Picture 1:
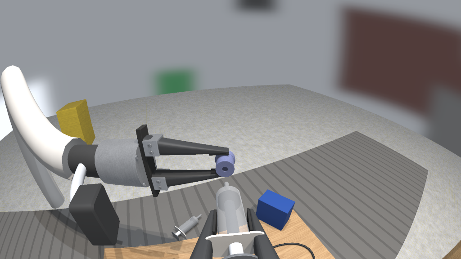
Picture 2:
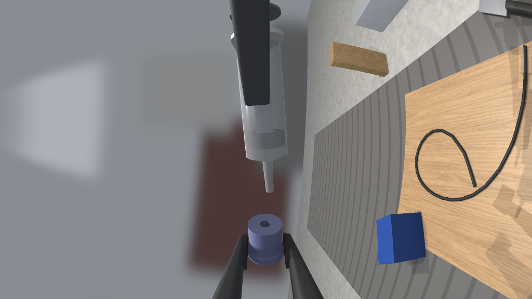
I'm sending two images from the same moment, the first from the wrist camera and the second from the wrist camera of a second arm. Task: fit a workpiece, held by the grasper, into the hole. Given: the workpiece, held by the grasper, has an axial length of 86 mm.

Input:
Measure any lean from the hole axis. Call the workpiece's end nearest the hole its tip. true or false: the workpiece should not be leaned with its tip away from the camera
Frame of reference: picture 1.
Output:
true
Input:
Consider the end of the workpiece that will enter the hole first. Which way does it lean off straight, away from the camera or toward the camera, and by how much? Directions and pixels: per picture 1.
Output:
Away from the camera, 3.7°
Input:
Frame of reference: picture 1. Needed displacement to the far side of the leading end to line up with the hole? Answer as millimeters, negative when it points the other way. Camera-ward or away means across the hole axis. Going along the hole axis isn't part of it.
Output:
-3
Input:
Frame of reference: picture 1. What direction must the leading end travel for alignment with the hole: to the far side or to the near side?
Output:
near side
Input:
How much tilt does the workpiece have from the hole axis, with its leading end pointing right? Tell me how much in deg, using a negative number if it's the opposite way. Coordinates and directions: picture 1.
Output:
-4.0
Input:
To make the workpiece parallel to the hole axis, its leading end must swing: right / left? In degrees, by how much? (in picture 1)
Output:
right, 4.0°
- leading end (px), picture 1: (226, 183)
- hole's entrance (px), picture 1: (224, 169)
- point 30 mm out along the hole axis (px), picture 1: (224, 187)
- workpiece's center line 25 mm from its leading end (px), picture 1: (228, 200)
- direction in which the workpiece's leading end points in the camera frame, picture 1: [-0.09, -0.26, 0.96]
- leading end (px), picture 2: (269, 191)
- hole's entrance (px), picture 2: (265, 223)
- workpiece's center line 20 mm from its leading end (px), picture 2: (266, 152)
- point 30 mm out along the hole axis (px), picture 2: (263, 174)
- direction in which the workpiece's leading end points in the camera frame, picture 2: [0.08, 0.97, 0.25]
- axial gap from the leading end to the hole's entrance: 20 mm
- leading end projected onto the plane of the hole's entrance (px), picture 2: (270, 222)
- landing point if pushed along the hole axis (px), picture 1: (226, 171)
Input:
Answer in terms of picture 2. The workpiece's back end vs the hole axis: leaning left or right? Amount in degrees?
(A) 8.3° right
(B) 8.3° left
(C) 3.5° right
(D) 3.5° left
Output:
D
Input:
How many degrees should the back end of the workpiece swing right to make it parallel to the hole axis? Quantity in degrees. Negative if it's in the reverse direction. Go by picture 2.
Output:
3.5
